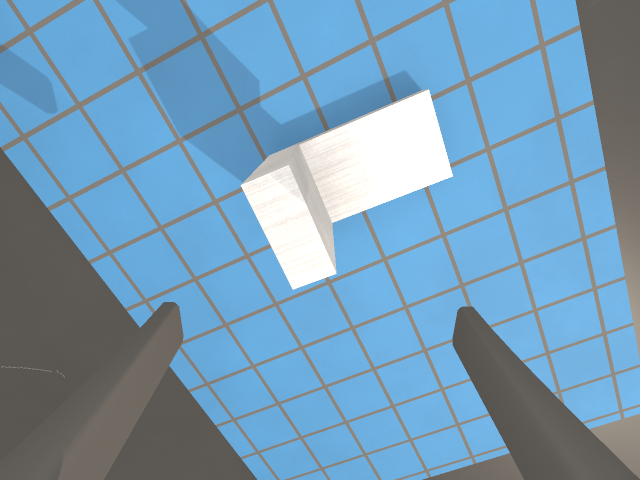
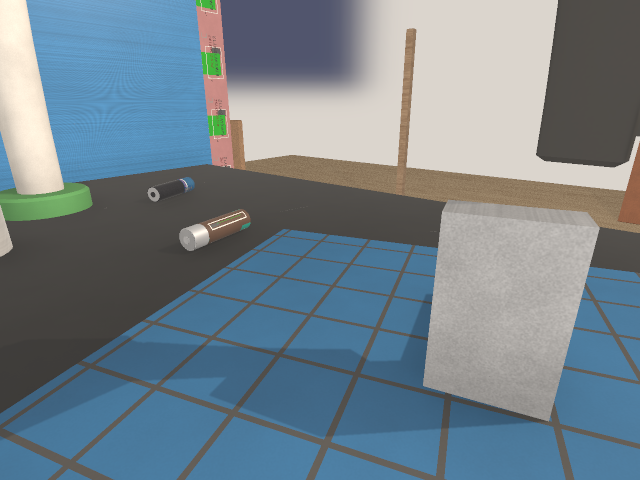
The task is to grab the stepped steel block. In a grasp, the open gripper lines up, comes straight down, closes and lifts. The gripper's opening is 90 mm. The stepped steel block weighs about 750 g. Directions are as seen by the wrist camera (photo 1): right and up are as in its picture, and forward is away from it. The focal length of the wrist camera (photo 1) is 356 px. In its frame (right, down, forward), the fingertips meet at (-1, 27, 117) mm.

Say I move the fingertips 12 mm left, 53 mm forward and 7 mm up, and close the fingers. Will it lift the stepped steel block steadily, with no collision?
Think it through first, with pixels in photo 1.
Open fingertips: (199, 280) and (387, 283)
Their height above the table: 44 mm
Way in: clear.
Between the pads: nothing. They close 4 mm to the side of it.
Answer: No

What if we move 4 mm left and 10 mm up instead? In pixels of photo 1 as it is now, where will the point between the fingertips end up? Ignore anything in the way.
(305, 292)

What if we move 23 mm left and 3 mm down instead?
(249, 332)

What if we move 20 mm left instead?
(258, 323)

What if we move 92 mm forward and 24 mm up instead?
(318, 245)

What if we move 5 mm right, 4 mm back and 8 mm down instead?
(334, 351)

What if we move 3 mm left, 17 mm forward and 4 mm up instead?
(309, 302)

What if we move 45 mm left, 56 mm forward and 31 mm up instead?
(226, 233)
